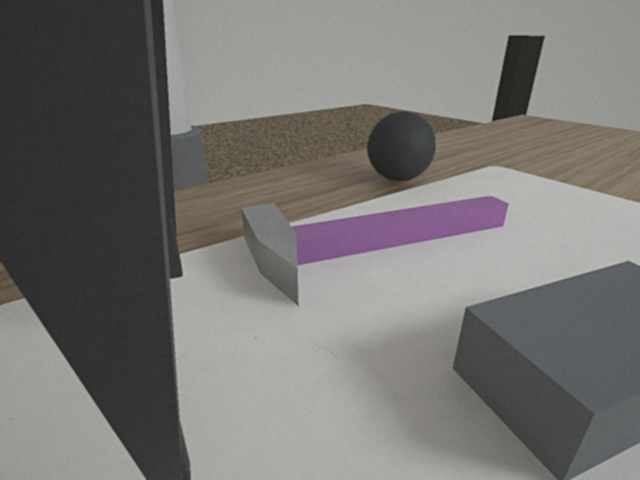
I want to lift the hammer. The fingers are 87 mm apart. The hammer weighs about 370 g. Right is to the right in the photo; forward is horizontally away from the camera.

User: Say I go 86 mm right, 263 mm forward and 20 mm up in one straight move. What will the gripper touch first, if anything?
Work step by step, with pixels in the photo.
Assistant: Path of the gripper's tip: [172, 346] to [360, 127]
Height above the table: 38 mm to 58 mm
Nothing is in the way.
Answer: Nothing
